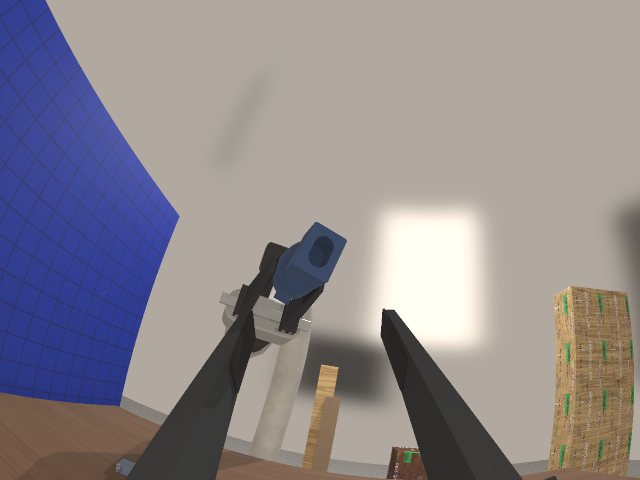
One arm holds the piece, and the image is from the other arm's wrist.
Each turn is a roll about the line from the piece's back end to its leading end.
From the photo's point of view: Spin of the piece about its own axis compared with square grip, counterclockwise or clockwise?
clockwise
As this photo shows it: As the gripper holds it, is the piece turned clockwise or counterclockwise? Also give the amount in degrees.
clockwise, 10 deg
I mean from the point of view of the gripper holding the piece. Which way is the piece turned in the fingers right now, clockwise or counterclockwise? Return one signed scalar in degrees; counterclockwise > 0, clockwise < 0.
10
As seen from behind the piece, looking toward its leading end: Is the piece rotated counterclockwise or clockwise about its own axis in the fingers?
counterclockwise
